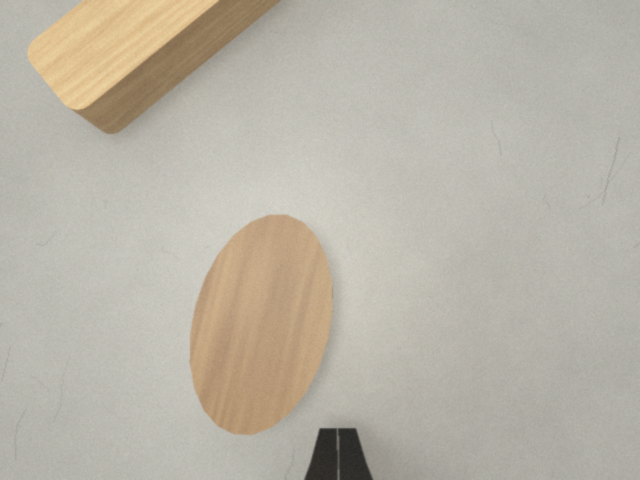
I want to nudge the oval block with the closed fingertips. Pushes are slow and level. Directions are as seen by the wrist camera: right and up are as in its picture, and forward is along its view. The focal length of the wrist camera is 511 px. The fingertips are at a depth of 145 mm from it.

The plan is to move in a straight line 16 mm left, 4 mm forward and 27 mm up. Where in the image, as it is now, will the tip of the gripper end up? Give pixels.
[283, 356]

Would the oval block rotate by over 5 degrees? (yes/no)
no
